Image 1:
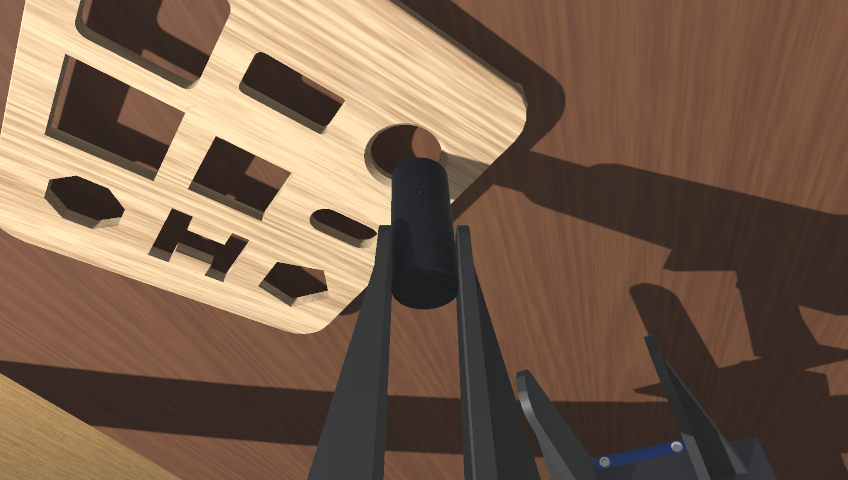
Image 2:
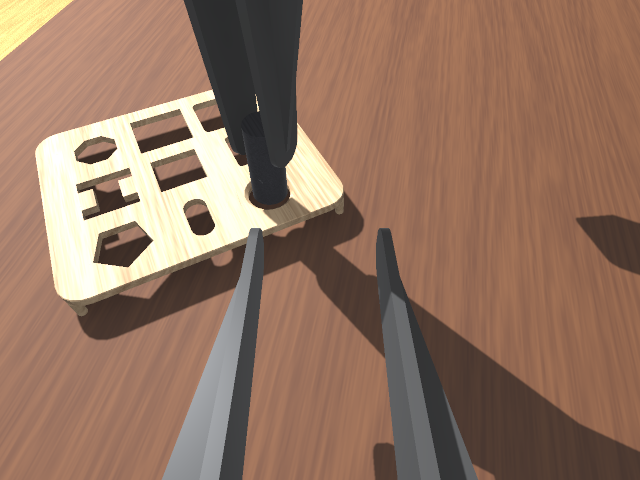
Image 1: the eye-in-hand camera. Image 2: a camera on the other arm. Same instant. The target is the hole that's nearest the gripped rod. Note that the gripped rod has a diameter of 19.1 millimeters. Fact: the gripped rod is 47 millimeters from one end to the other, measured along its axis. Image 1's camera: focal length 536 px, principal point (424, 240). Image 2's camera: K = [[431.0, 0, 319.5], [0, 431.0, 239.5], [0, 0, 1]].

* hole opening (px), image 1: (406, 158)
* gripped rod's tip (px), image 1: (419, 180)
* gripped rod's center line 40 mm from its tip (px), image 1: (424, 271)
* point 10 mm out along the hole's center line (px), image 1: (406, 177)
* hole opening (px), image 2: (269, 191)
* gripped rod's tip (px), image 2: (270, 191)
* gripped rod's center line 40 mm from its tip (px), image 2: (263, 134)
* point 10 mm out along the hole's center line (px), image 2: (267, 178)
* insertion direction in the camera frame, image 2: [0.01, 0.60, 0.80]
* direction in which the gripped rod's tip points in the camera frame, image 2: [0.00, 0.60, 0.80]
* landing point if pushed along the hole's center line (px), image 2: (271, 199)
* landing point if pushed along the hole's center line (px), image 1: (419, 169)

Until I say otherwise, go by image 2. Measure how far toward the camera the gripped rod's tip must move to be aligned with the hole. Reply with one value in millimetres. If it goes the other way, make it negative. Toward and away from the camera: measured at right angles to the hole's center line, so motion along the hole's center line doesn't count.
-6

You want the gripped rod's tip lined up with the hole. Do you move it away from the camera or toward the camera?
away

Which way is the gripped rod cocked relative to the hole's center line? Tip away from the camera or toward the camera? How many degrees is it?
away, 0.8°

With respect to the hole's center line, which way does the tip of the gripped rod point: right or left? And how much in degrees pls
left, 0.9°

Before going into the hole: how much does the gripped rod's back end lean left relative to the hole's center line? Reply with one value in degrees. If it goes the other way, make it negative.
-0.9
